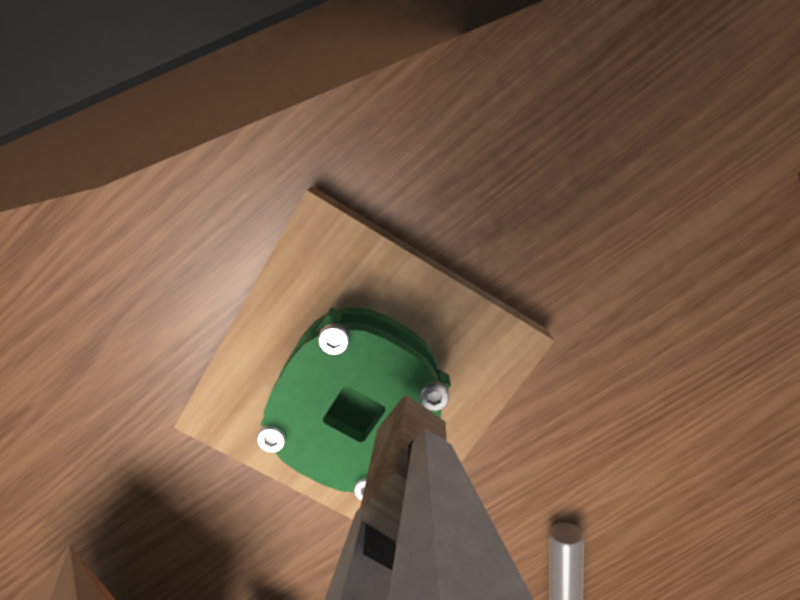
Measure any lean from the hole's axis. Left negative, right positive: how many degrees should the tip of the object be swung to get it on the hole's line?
-4°

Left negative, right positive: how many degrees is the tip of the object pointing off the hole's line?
4°

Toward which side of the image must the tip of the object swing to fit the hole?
Left

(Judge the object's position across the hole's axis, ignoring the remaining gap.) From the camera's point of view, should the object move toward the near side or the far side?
Toward the far side.

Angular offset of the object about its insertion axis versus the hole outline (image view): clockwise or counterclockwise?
clockwise

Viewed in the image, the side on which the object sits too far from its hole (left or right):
Right

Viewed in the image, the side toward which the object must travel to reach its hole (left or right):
Left

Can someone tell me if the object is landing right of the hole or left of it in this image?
It's landing right of it.
